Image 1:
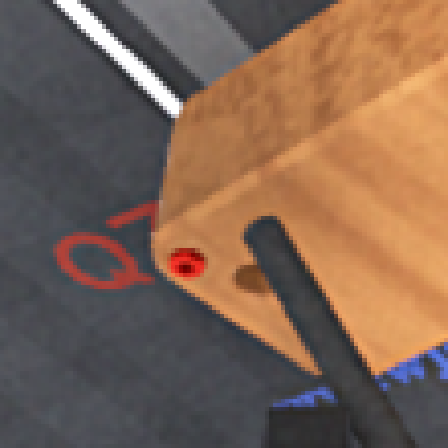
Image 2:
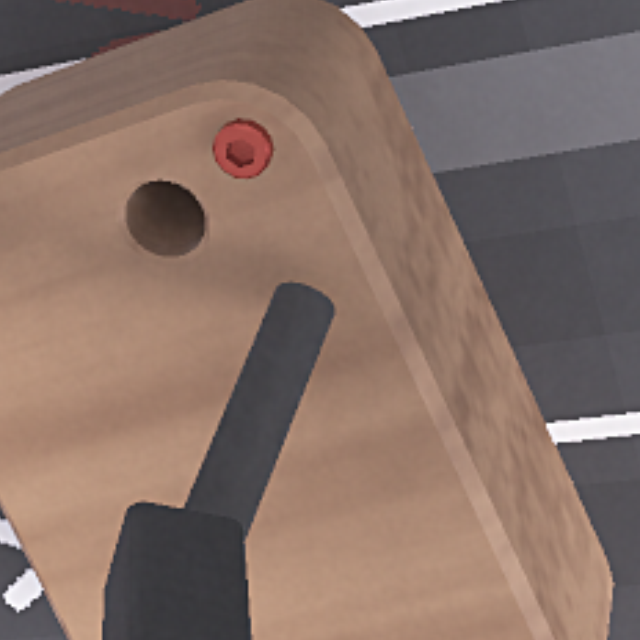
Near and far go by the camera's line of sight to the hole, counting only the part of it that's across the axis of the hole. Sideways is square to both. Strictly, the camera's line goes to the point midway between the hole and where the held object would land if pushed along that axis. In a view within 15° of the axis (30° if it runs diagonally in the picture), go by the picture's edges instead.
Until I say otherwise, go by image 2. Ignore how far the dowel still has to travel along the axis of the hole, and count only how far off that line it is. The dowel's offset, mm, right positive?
12.2 mm
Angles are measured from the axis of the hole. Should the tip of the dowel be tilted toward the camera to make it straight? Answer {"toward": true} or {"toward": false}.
{"toward": false}
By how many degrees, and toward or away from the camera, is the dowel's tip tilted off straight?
29 degrees, toward the camera.
